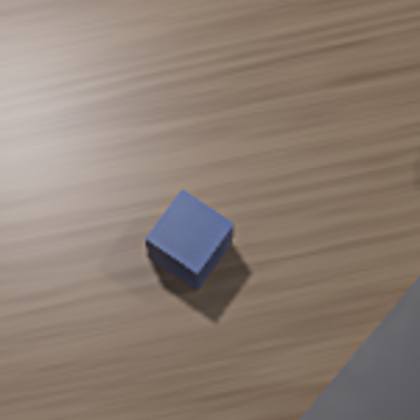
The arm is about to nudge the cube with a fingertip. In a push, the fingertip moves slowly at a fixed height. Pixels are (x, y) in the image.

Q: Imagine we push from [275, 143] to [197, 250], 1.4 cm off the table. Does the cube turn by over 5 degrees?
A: Yes.
